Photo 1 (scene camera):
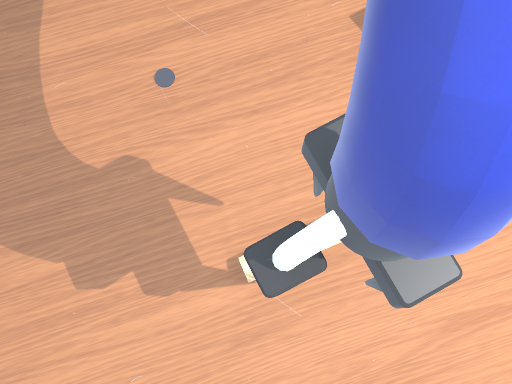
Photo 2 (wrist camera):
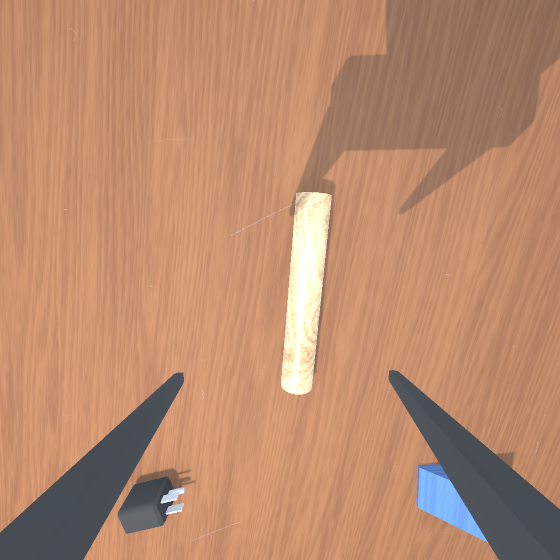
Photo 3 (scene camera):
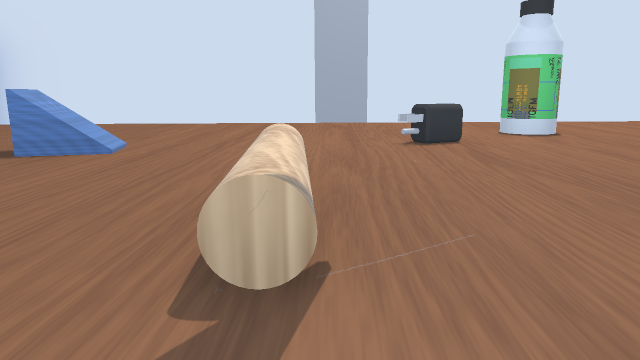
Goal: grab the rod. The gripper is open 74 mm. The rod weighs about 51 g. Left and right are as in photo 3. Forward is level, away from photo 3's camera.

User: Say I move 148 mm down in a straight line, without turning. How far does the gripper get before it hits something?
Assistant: About 136 mm
